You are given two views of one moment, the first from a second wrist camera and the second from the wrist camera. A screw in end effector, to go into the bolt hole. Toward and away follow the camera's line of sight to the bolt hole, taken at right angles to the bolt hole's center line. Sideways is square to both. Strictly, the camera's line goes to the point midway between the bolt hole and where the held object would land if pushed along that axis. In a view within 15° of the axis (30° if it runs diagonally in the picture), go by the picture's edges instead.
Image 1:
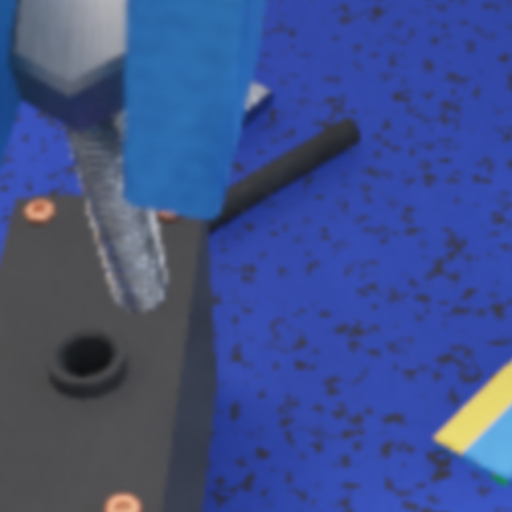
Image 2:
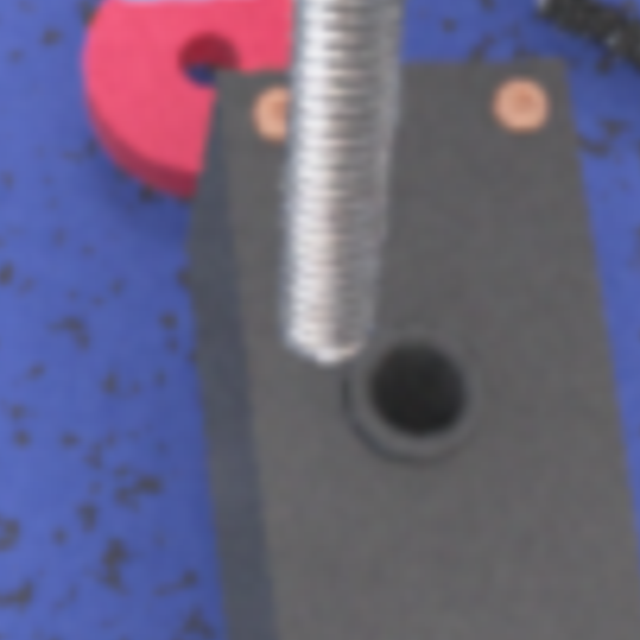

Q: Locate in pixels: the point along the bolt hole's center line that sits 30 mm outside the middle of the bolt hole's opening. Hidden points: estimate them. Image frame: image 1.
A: (53, 190)
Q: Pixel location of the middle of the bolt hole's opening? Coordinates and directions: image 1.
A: (86, 353)
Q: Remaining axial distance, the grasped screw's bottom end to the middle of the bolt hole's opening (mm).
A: 14.6 mm
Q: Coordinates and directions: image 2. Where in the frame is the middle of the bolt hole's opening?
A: (419, 387)
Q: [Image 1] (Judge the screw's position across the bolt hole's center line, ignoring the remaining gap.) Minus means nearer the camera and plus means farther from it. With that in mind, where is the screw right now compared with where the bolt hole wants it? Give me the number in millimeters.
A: -4.1 mm
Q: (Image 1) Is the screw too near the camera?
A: Yes
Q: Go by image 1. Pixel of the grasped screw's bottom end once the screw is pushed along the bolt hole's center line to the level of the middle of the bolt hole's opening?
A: (150, 361)
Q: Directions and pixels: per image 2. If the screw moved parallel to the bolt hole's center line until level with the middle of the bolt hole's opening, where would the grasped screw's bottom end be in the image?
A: (303, 378)
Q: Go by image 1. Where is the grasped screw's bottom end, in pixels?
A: (140, 288)
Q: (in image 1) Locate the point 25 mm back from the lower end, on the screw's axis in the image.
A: (118, 196)
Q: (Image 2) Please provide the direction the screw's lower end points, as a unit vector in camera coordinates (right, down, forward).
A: [-0.07, 0.49, 0.87]
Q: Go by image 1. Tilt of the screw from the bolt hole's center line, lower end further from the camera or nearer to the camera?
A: Further
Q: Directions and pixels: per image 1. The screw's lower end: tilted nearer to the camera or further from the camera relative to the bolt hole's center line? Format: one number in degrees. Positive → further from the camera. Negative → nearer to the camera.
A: 23
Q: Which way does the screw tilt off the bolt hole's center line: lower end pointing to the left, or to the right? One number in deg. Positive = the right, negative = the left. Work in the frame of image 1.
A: 4
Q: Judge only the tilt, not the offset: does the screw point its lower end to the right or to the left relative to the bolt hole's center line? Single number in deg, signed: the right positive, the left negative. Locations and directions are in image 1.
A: 4
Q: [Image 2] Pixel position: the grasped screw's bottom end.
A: (325, 326)
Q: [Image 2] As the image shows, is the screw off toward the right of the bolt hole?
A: No
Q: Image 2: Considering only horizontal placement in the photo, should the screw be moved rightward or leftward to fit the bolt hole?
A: It should be moved rightward.
